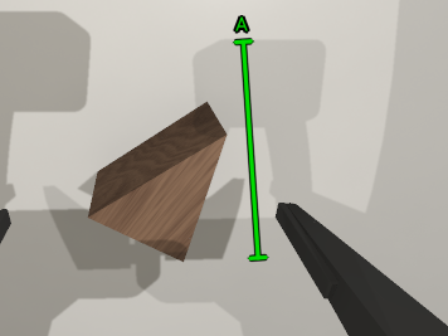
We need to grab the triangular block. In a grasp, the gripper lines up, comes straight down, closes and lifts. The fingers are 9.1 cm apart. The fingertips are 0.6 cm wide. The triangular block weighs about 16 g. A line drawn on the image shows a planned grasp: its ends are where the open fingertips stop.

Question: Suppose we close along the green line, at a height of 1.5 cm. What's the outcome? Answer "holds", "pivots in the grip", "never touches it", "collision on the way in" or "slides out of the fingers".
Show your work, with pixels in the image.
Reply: Open fingertips: (243, 41) and (258, 257)
Way in: clear.
Between the pads: nothing. They close 0.7 cm to the side of it.
Answer: never touches it
